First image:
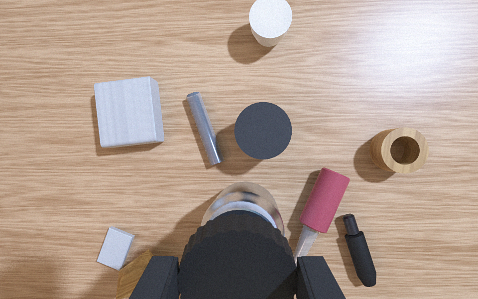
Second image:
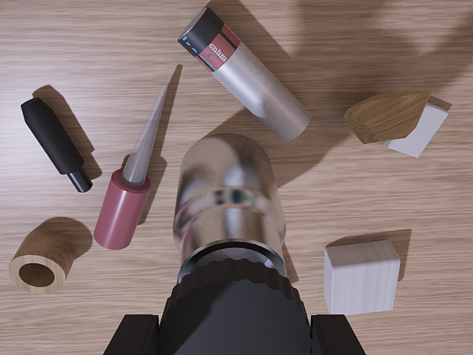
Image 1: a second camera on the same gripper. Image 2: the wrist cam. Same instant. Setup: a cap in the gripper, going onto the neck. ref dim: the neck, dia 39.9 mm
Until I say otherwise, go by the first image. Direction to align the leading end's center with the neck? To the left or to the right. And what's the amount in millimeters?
0 mm

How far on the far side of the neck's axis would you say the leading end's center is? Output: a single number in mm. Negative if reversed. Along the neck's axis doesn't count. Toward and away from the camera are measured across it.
0

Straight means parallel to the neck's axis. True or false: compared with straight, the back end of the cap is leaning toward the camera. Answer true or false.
false

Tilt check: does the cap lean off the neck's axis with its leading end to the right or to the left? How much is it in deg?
Left, 6°

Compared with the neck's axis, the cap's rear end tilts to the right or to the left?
Right
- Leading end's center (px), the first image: (237, 263)
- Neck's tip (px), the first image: (239, 249)
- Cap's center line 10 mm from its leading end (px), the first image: (237, 279)
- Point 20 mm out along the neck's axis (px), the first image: (236, 265)
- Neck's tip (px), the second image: (233, 281)
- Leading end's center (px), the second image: (234, 322)
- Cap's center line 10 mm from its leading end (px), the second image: (234, 343)
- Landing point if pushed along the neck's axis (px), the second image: (232, 281)
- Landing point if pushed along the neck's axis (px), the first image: (240, 249)
